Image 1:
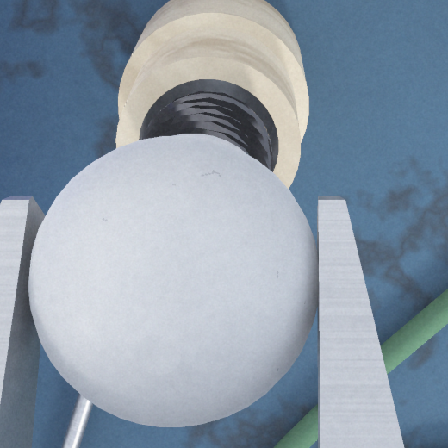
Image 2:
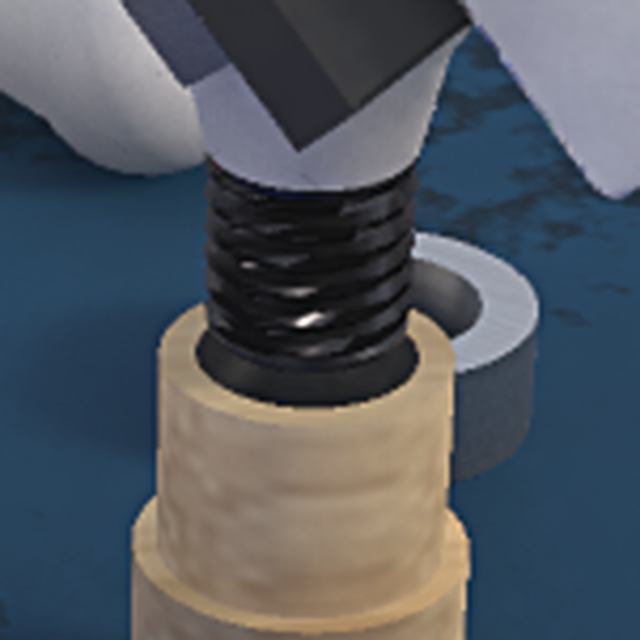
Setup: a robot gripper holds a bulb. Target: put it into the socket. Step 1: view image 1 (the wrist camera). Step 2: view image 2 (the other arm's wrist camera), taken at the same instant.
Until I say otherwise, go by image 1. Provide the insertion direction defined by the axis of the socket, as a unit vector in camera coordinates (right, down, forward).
[-0.05, -0.33, 0.94]
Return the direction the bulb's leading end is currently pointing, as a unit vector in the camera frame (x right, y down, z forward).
[0.00, -0.35, 0.94]
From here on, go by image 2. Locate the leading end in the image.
[306, 323]
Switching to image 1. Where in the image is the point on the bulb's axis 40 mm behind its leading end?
[169, 306]
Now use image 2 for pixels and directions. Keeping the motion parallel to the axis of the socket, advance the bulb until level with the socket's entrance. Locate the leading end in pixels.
[305, 353]
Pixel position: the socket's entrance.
[306, 353]
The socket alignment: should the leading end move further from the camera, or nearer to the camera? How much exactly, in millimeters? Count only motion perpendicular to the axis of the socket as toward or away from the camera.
Nearer, 0.1 mm
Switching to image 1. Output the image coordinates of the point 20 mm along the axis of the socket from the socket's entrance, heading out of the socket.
[201, 204]
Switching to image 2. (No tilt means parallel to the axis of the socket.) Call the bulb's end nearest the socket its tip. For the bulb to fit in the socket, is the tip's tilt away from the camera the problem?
Yes
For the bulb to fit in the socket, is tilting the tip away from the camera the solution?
No
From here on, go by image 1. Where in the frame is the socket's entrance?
[208, 146]
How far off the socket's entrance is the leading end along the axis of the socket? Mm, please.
2.8 mm
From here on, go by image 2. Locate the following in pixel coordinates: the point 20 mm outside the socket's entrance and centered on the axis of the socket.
[315, 131]
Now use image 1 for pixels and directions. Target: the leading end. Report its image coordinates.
[208, 152]
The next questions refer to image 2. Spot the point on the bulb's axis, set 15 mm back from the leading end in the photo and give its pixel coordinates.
[311, 161]
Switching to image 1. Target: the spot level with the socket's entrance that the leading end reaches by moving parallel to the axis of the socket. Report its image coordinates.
[209, 145]
